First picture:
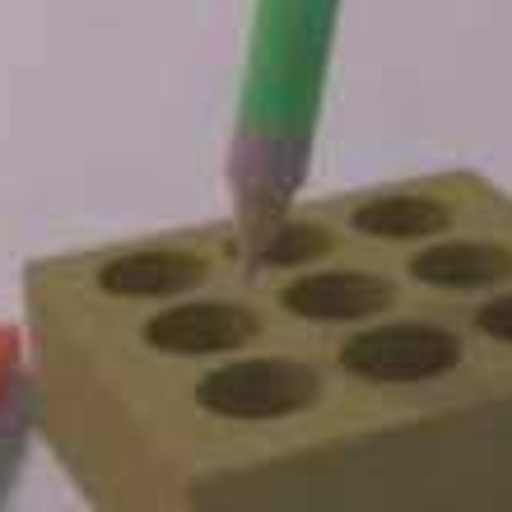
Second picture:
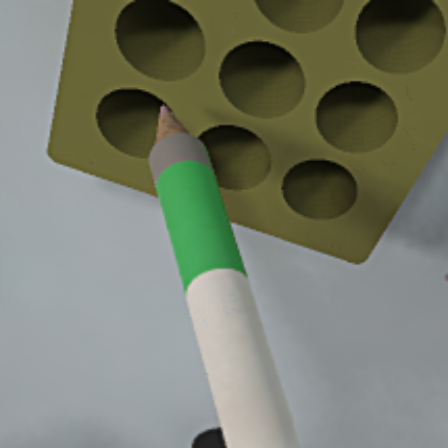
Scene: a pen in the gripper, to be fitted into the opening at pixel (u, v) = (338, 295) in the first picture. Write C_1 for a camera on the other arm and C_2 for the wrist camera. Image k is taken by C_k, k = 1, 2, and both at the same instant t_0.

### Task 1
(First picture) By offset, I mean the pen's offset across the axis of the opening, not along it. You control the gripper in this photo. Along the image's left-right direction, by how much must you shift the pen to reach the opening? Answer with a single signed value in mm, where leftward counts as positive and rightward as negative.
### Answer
-12.4 mm
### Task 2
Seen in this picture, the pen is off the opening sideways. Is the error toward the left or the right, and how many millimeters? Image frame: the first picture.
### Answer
Toward the left, 12.4 mm
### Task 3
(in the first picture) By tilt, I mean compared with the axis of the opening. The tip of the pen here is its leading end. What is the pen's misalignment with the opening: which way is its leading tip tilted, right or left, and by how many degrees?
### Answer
Left, 13.7 degrees
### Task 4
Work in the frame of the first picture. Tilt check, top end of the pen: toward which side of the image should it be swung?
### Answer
Left
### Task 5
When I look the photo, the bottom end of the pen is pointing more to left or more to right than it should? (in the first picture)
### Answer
left
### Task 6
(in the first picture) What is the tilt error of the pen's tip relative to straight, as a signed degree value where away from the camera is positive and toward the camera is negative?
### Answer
-12.1°
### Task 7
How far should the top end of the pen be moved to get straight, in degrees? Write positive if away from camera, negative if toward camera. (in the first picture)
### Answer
-12.1°
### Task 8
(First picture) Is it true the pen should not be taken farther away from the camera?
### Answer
No
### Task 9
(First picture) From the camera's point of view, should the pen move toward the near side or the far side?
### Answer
Toward the far side.
